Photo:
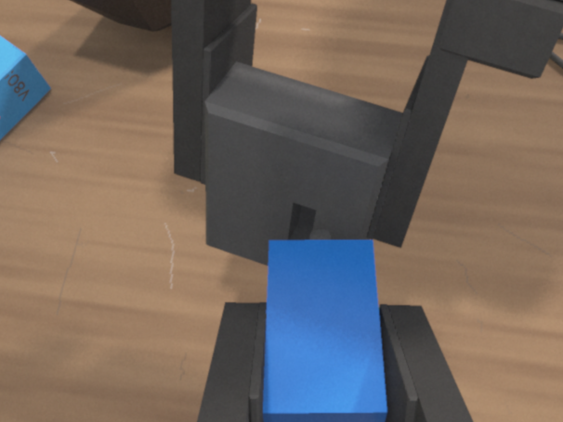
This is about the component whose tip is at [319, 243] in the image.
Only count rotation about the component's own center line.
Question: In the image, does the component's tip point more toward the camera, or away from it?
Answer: Away
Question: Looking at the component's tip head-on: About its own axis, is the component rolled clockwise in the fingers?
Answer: Yes
